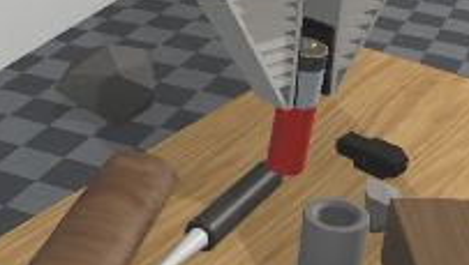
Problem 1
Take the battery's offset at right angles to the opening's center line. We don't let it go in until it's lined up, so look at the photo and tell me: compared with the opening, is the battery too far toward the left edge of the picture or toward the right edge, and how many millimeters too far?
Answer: Toward the left edge, 20.6 mm

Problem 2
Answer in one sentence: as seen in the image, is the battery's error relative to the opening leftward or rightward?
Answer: Its error is leftward.

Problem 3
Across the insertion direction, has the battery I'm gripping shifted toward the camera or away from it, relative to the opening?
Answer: It has shifted away from the camera.

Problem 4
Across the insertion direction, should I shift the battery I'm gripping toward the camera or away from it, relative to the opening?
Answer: I should shift it toward the camera.

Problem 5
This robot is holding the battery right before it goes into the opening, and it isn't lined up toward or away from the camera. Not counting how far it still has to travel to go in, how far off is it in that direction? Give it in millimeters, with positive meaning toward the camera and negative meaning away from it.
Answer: -14.2 mm

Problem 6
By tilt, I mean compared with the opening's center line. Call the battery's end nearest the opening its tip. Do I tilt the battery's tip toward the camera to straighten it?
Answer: Yes.

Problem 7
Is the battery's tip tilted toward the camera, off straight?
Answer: No.

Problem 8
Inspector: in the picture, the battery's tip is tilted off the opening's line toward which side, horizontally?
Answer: Left
